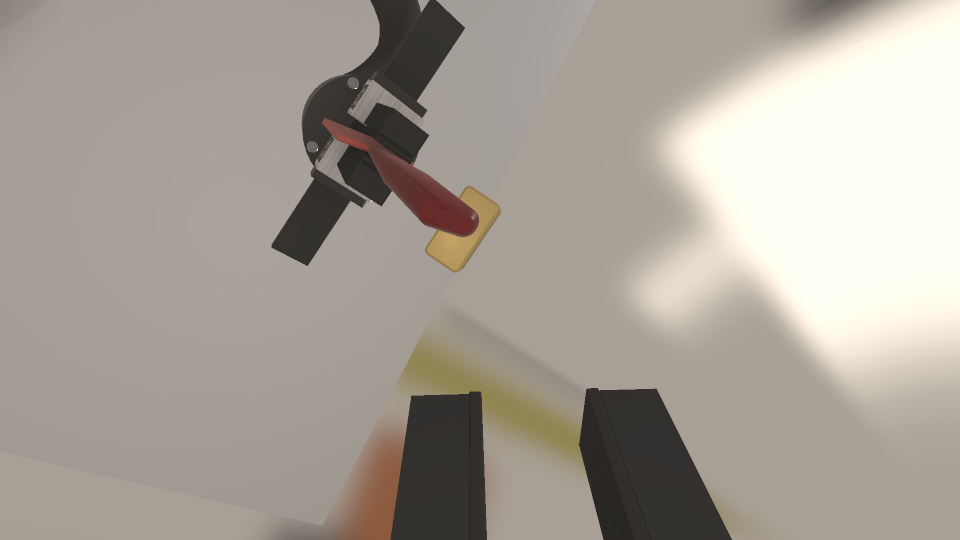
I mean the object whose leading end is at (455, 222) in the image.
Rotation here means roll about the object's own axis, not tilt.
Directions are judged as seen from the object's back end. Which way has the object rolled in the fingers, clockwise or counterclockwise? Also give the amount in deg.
13° clockwise

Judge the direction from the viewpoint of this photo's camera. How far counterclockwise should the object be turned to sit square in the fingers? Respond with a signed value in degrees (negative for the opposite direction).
-13

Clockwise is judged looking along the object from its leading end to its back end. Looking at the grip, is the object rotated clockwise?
no

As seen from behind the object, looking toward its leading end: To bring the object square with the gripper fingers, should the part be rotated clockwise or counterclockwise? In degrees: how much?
13° counterclockwise
